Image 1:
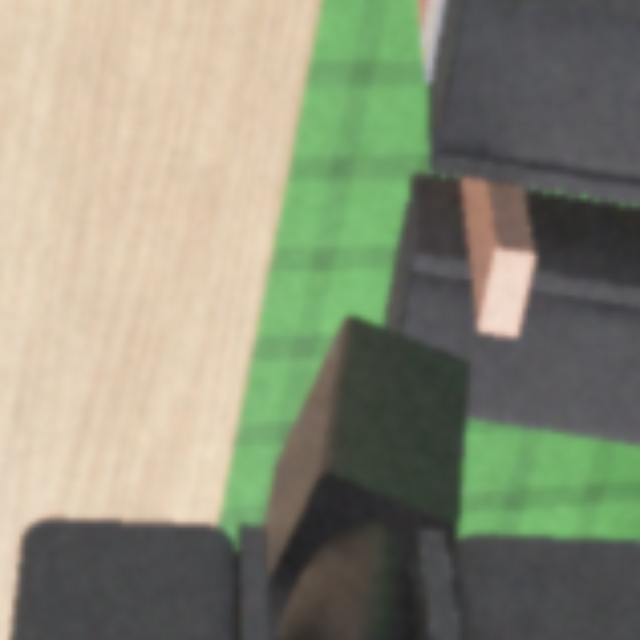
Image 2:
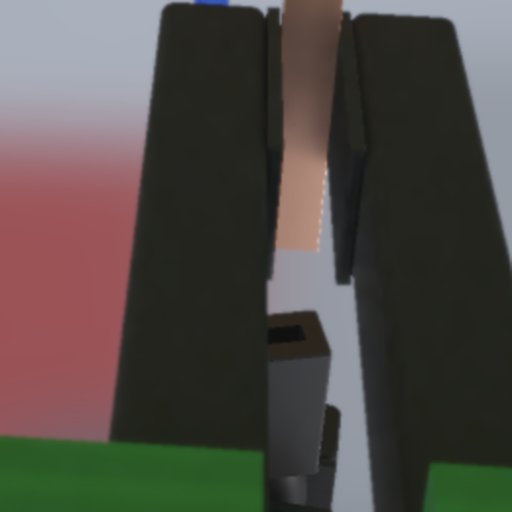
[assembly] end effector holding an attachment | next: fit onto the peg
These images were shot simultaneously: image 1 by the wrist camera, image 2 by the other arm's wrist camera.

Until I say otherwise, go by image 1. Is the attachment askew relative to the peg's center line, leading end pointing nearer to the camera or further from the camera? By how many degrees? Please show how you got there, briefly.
If it were straight, the attachment would be seen about 27° from end-on
It's seen about 26° from end-on
Its back end leans 27 - 26 = 1° nearer to the camera, so its leading end points further from the camera
Answer: 1° further
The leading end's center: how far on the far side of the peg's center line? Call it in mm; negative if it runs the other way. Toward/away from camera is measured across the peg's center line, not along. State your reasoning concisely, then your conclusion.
Image 1: leading end at (371, 415), peg at (506, 293)
Image 2: leading end at (279, 335), peg at (290, 242)
Let g be the gap along the axis, d the offset away from image 1's camera, and s the offset to the right in image 1
s ≈ -10.3 mm
In image 1 it looks 7.0 mm out along the axis: 0.42 g + 0.91 d + 0.05 s = 7.0
In image 2 it looks 12.9 mm out along the axis: 0.81 g + 0.11 d + 0.57 s = 12.9
Solving: g = 23.5 mm, d = -2.6 mm
Answer: -2.6
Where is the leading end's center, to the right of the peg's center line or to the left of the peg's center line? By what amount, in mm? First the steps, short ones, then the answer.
Leading end at (371, 415), peg at (506, 293)
Gap along the axis ≈ 23.4 mm
Pushed straight on, it lands at (366, 276)
Its miss has a component of 138.2 px to the left
Scale that way ≈ 13.37 px/mm
Offset = 138.2 / 13.37 = 10.3 mm
Answer: 10.3 mm left
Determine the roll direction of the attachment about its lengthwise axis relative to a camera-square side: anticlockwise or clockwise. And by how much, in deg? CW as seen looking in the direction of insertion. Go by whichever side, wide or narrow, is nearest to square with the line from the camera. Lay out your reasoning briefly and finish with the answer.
Across its leading end, its midline runs from (308, 390) to (434, 441)
Square to the camera, that would run from (303, 407) to (440, 424)
So it's rolled about 16° clockwise
Answer: 16° clockwise
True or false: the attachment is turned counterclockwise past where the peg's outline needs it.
False
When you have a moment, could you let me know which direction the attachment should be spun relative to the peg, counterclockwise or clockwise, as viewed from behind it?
Counterclockwise
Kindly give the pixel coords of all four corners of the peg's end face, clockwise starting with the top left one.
(495, 249), (534, 254), (516, 336), (478, 330)
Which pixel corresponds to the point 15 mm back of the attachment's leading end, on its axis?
(358, 517)
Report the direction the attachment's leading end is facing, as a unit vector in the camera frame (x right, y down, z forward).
[0.13, -0.45, 0.88]
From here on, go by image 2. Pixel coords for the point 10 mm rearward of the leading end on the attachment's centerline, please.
(274, 386)
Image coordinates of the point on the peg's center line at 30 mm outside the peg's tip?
(274, 423)
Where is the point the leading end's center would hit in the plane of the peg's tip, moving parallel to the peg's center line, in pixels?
(291, 196)
